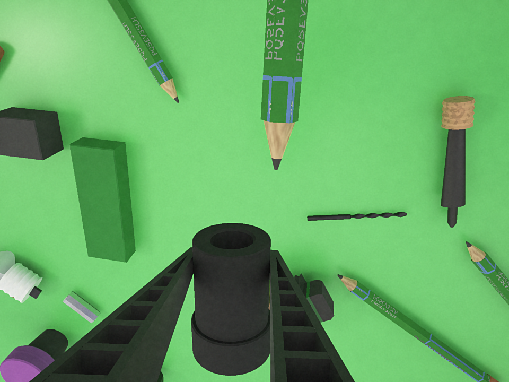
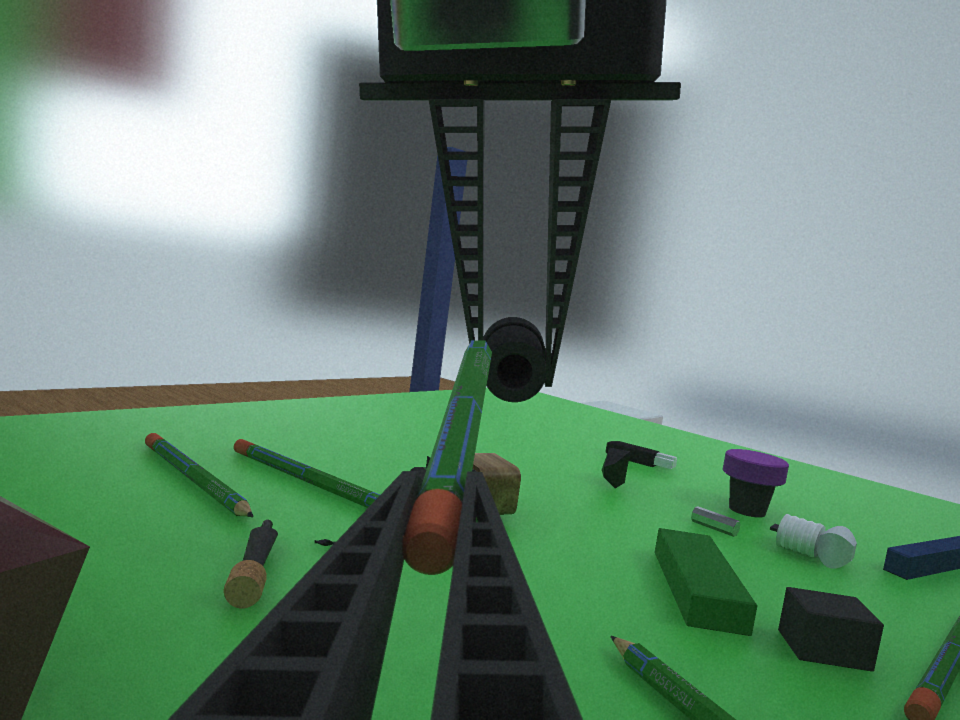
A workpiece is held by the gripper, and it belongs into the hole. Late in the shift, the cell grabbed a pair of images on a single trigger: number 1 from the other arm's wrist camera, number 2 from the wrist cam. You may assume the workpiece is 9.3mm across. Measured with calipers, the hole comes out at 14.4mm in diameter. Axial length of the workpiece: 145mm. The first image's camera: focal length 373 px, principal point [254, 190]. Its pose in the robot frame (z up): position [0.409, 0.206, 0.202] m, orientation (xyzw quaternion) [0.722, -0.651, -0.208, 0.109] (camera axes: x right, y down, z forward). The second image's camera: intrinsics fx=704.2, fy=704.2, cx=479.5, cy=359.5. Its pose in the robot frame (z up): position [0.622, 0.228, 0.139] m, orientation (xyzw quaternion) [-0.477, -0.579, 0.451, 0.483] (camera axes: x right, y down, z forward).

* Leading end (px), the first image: [275, 169]
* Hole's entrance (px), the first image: [231, 238]
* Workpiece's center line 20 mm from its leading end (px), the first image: [281, 89]
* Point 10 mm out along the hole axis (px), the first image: [231, 210]
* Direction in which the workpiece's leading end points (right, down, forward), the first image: [-0.05, 0.95, 0.32]
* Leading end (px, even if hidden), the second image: [480, 343]
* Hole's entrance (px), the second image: [514, 372]
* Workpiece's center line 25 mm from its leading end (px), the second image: [476, 361]
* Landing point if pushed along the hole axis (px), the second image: [482, 327]
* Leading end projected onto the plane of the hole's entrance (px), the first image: [272, 268]
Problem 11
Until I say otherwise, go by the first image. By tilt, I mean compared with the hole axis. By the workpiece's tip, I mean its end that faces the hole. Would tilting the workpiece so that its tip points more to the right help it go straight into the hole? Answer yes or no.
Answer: yes
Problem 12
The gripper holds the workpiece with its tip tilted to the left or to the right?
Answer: The tip is tilted to the left.
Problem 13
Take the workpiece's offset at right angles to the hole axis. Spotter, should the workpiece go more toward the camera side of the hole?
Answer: No
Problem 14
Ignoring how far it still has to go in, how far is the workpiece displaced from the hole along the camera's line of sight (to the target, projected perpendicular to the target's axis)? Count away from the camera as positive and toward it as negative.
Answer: -19 mm
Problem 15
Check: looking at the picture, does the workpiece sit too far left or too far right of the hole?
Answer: Too far right
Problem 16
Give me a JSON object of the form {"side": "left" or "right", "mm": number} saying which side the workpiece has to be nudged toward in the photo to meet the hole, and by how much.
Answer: {"side": "left", "mm": 13}
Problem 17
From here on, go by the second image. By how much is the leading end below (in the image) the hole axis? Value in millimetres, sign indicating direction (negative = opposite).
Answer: -18
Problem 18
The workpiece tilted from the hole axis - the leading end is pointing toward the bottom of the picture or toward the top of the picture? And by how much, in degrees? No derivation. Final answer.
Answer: 0°
